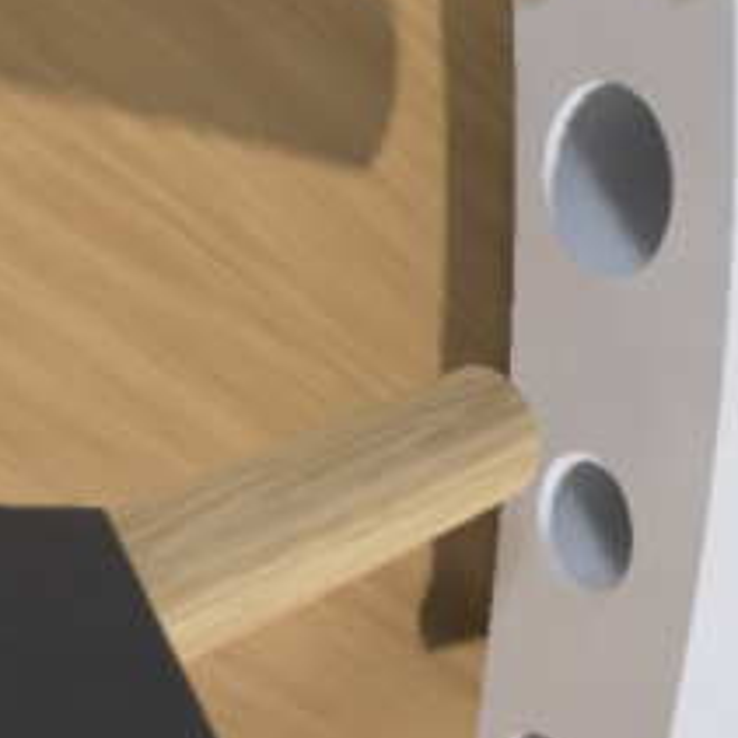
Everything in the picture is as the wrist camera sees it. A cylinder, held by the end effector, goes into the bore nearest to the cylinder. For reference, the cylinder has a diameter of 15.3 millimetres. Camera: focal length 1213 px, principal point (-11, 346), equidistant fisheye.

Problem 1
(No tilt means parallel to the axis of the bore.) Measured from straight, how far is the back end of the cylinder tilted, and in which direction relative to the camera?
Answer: 13°, toward the camera
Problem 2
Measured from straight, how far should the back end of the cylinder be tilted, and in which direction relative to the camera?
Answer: 13°, away from the camera
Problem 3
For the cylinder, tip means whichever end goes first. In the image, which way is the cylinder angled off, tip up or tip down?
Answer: Tip up
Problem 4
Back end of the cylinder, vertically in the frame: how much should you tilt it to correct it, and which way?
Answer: 11°, up
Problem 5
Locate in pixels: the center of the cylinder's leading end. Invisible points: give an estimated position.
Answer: (492, 428)
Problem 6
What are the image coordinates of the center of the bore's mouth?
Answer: (583, 527)
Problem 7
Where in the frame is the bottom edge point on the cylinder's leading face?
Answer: (508, 481)
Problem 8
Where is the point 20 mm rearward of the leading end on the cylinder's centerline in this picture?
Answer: (373, 484)
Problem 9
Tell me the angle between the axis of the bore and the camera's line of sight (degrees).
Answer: 51
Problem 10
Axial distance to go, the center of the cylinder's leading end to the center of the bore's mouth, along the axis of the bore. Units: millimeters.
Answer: 11.3 mm
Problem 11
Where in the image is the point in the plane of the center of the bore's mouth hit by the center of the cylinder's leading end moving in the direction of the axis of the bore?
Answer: (567, 416)
